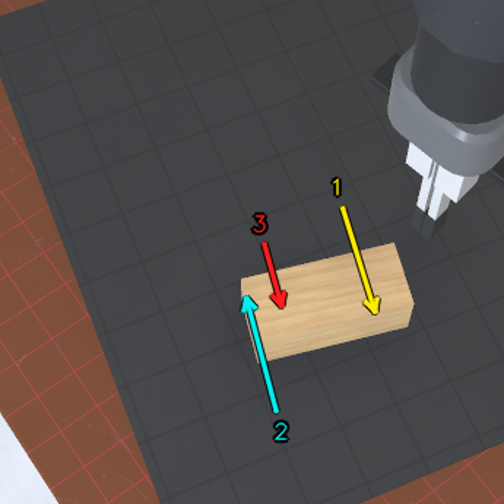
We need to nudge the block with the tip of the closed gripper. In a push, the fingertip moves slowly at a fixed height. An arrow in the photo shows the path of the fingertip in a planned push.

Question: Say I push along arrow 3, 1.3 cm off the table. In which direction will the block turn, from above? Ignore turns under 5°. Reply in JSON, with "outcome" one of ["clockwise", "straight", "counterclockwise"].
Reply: {"outcome": "counterclockwise"}
